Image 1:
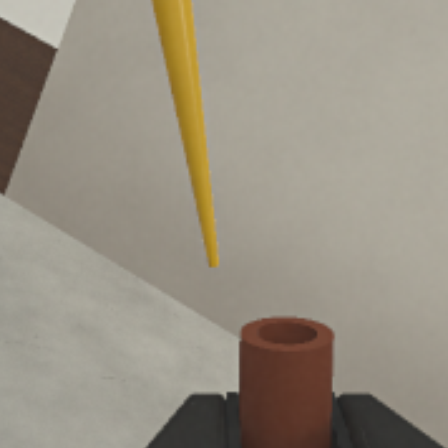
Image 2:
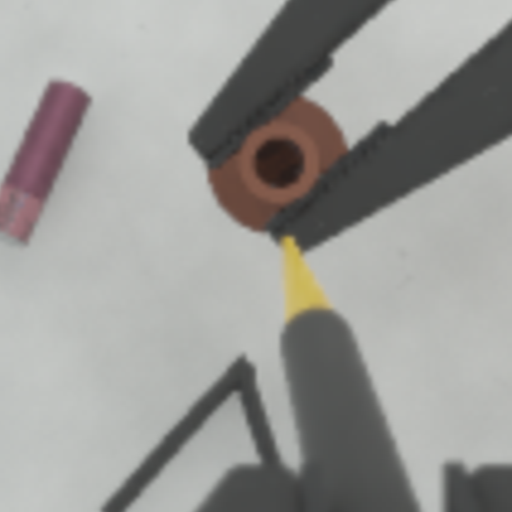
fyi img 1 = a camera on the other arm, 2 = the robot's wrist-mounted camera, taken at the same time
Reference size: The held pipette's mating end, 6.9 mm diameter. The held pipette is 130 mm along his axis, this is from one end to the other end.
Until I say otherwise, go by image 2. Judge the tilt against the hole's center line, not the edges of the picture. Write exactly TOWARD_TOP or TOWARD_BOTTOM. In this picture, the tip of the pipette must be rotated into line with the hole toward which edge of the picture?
TOWARD_BOTTOM

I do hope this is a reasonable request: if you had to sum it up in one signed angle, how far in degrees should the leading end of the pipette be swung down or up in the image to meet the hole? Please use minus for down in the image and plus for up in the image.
-9°

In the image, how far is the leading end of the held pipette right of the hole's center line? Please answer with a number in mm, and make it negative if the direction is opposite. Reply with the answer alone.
1.2

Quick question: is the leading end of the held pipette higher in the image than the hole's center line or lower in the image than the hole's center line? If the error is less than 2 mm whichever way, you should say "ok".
Lower

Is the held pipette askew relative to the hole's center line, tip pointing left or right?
Left

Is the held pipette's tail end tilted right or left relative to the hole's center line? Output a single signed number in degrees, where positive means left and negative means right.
-3
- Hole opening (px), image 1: [286, 332]
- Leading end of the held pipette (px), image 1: [214, 266]
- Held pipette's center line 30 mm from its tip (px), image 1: [177, 35]
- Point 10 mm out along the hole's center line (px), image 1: [288, 256]
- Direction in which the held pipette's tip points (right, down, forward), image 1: [0.15, 0.97, 0.16]
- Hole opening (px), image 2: [279, 162]
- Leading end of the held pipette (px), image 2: [287, 240]
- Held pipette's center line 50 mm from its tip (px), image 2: [314, 334]
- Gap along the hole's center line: 6.8 mm
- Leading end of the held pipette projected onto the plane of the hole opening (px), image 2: [287, 238]
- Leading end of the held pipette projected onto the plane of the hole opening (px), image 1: [214, 315]
